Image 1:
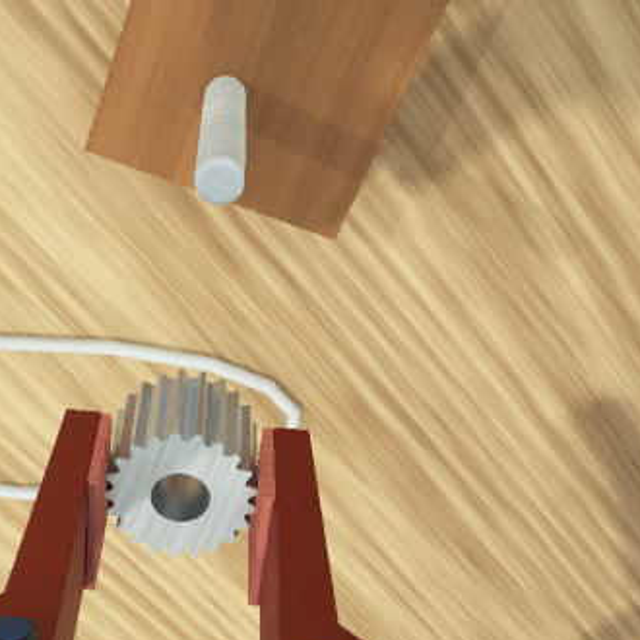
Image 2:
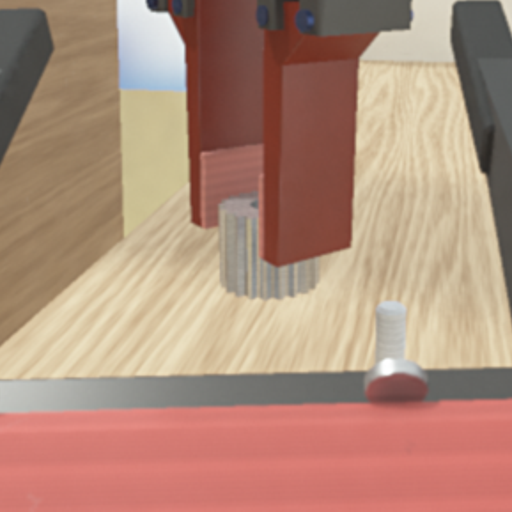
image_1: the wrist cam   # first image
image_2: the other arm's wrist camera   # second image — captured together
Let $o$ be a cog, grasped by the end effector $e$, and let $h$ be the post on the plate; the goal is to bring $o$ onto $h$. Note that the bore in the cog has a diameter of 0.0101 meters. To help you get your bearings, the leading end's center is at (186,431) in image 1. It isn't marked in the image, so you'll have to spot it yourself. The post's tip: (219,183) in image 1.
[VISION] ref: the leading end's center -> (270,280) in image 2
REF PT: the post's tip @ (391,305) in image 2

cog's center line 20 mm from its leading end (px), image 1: (180,495)
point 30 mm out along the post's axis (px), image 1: (214,253)
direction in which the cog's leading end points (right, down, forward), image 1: [0.09, -0.56, 0.82]
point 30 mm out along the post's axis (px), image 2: (393,206)
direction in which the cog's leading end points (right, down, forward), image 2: [-0.01, 0.99, 0.16]
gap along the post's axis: 16.9 mm
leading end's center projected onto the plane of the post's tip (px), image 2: (270,341)
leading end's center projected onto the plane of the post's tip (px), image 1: (190,385)
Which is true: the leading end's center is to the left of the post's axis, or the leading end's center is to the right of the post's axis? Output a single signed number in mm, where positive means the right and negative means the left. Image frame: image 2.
-33.5
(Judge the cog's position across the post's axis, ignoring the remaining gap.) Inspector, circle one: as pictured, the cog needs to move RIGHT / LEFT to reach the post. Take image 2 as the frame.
Right
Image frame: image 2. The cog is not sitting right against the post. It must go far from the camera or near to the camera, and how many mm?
Far from the camera, by 24.1 mm.
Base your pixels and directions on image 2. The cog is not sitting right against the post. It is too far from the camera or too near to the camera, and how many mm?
Too near to the camera, by 24.1 mm.
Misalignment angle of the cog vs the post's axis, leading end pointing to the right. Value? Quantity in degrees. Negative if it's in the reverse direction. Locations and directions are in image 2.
+0.1
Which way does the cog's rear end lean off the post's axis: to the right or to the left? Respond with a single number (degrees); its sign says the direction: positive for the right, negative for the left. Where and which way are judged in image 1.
0.0
